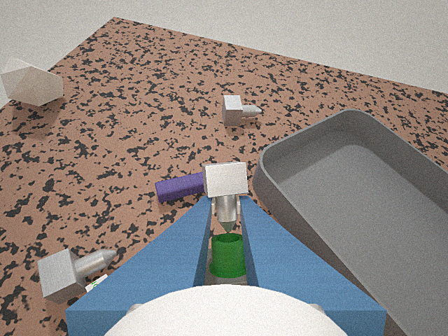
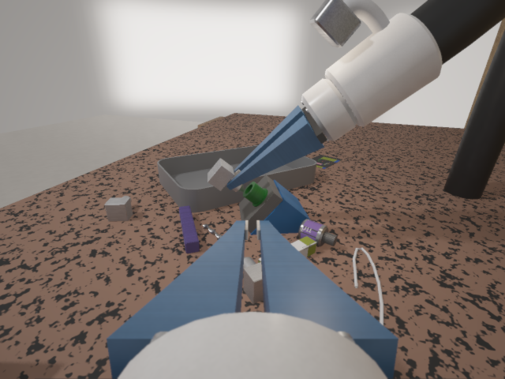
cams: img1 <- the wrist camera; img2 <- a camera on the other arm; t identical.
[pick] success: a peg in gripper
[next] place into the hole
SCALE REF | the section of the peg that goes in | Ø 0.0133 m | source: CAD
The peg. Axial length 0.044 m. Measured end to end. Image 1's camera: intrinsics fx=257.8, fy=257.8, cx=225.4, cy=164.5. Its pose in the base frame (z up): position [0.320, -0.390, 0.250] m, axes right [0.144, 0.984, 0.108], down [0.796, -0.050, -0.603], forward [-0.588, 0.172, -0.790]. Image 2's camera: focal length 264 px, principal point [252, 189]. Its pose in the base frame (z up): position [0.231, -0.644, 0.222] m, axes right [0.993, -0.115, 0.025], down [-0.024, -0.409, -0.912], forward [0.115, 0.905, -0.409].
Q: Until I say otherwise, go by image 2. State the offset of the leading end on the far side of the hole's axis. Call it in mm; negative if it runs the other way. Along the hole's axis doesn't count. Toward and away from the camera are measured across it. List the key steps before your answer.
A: Image 2: leading end at [243, 190], hole at [248, 189]
Image 1: leading end at [228, 231], hole at [228, 238]
Let g be the gap along the axis, d the offset away from image 2's camera, and s the offset downward in image 2
s ≈ 5.1 mm
In image 2 it looks 3.5 mm out along the axis: 0.94 g + 0.34 d = 3.5
In image 1 it looks 0.3 mm across the axis (right is positive): 0.9 d - 0.43 s = 0.3
Solving: g = 2.7 mm, d = 2.8 mm
Answer: 2.8
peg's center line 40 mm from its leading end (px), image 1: [223, 169]
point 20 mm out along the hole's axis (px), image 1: [227, 206]
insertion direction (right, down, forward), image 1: [0.04, 1.00, 0.05]
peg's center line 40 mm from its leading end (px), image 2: [216, 171]
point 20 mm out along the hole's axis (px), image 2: [235, 179]
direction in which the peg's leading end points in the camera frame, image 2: [0.75, 0.54, 0.39]
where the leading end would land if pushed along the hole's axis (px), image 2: [245, 192]
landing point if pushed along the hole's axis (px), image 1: [228, 235]
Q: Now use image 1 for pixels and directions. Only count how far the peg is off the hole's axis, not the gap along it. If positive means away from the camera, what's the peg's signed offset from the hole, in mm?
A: +5.8 mm
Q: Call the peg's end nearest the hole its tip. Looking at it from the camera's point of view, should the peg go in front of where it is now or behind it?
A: front
